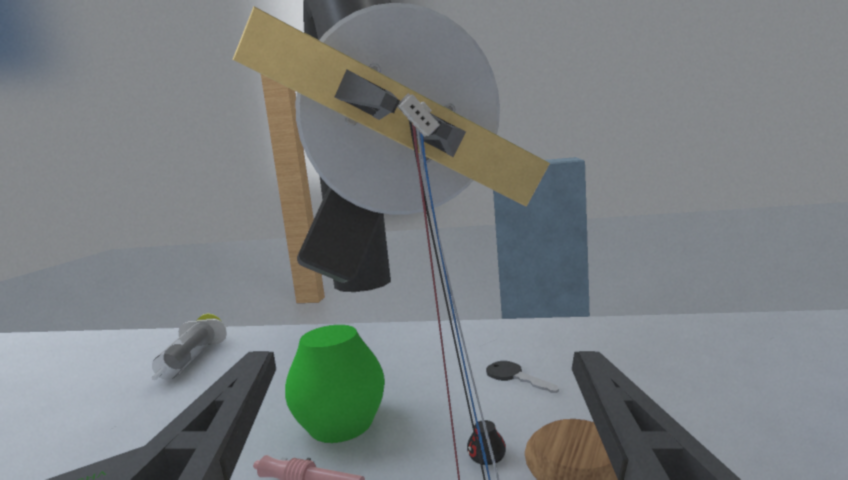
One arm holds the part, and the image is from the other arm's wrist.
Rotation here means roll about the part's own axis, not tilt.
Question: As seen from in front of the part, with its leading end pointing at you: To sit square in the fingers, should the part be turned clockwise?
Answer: no

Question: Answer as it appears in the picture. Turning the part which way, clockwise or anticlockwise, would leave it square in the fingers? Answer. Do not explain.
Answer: anticlockwise
